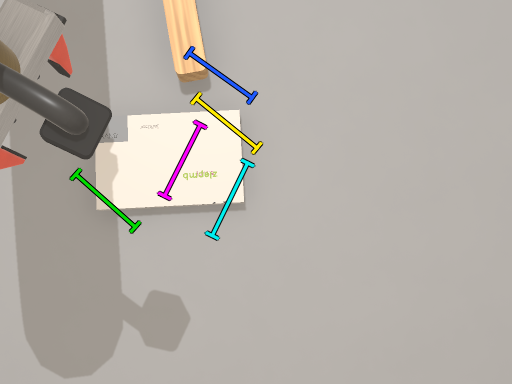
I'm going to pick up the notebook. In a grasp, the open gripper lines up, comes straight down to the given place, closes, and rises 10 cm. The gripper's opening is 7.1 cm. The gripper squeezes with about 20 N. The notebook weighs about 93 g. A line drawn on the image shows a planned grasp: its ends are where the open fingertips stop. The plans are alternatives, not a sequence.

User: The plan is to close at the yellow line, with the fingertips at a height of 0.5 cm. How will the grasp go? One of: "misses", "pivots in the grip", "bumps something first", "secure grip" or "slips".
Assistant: slips

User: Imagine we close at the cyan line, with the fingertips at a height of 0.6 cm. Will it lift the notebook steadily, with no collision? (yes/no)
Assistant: no
